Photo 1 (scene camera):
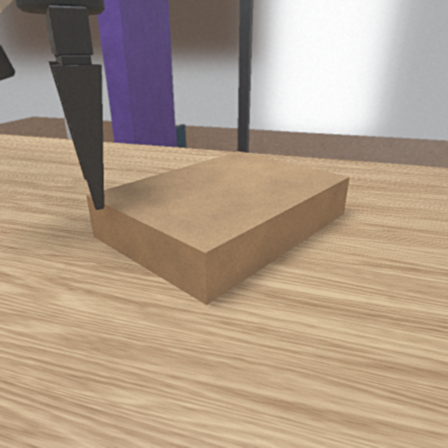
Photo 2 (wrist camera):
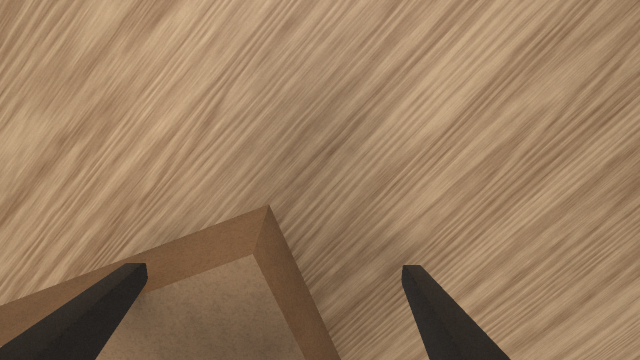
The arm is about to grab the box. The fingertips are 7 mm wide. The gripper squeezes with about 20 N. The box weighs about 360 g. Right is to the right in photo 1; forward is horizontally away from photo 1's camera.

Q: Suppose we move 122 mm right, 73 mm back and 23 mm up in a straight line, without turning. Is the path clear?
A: Yes.
